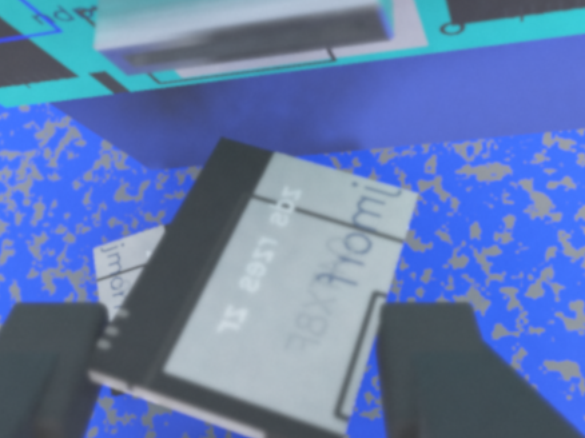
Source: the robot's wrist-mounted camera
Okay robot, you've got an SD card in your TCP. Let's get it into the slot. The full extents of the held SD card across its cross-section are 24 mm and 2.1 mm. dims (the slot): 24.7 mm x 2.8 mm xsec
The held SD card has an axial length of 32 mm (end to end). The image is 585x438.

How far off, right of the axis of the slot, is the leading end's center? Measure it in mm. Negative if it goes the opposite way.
8.2
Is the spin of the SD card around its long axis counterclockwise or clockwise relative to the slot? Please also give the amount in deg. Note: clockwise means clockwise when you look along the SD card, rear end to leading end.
clockwise, 17°
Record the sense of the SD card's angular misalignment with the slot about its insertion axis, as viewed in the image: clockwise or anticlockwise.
clockwise
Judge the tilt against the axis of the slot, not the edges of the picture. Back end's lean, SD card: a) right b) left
b
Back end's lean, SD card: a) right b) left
b
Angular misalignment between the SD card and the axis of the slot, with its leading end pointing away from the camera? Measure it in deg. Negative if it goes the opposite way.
24
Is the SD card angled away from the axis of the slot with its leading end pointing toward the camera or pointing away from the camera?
away
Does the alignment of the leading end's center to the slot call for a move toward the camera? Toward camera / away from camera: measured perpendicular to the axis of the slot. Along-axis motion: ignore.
yes
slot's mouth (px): (241, 45)
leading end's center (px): (317, 169)
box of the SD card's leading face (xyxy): [221, 135, 418, 204]
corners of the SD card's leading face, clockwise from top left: (221, 135), (418, 192), (415, 204), (221, 147)
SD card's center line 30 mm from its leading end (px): (215, 397)
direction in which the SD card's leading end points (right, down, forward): [0.31, -0.66, 0.68]
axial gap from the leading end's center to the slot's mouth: 6.1 mm
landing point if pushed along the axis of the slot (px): (317, 120)
